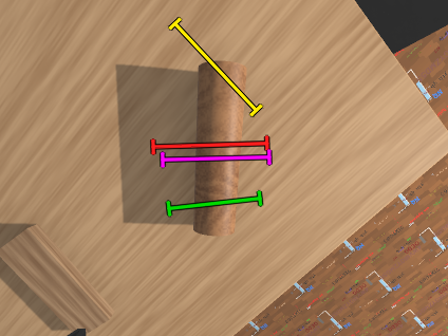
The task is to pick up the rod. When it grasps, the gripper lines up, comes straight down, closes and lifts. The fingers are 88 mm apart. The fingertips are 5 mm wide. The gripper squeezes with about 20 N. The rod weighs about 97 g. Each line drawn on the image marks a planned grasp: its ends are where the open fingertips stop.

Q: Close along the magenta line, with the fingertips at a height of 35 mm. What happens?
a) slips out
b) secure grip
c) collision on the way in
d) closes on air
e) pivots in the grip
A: a
